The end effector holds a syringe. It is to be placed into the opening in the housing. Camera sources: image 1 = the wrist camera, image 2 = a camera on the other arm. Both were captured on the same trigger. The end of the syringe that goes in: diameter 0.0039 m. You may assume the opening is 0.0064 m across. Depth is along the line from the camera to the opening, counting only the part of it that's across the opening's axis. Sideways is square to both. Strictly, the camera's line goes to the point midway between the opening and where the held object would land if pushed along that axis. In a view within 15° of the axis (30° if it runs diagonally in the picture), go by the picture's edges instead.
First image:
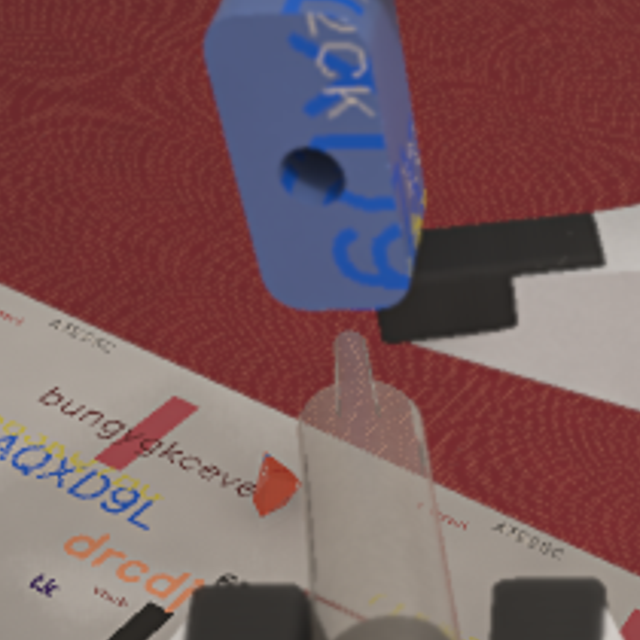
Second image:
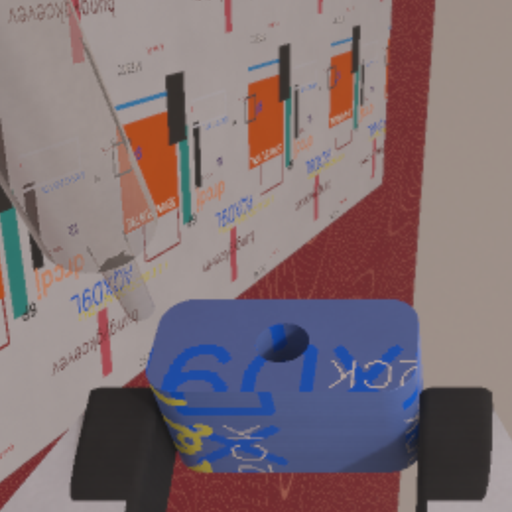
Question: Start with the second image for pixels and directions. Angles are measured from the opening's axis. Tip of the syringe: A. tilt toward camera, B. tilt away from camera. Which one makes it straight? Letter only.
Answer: A
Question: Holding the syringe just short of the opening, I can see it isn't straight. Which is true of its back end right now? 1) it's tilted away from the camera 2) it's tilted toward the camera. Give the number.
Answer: 2
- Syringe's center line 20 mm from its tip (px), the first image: (364, 460)
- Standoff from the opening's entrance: 8 mm
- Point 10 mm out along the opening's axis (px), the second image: (267, 281)
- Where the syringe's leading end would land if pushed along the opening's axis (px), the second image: (158, 356)
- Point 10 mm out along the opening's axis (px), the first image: (294, 231)
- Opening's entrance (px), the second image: (282, 342)
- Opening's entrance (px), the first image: (312, 176)
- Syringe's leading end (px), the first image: (349, 344)
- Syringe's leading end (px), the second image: (140, 308)
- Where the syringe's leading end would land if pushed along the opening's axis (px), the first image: (360, 300)
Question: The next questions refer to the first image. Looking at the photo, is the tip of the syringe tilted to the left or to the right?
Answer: To the left.
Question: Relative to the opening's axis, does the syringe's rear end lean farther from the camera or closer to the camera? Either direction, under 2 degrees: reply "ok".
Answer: Closer
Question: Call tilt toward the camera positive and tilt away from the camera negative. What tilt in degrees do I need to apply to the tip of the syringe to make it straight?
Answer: +7°
